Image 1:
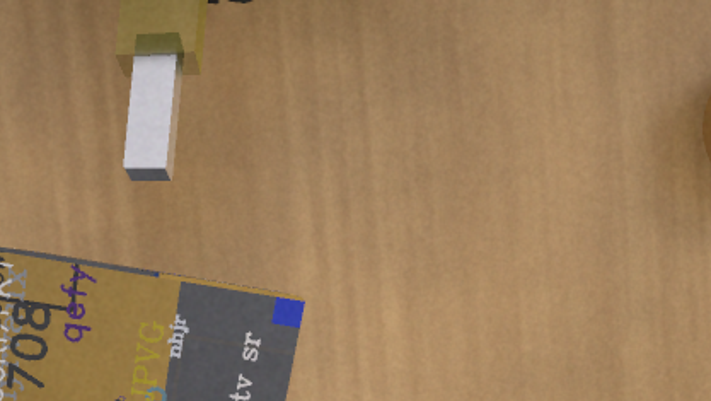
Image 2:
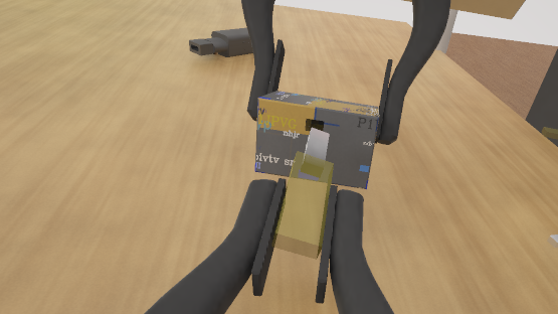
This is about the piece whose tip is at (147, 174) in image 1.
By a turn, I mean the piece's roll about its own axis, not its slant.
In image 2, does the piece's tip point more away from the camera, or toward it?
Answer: away

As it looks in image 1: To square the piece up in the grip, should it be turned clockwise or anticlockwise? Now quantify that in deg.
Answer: 13.7° clockwise

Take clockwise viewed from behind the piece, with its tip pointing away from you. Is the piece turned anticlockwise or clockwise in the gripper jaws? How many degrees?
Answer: 13.7° clockwise
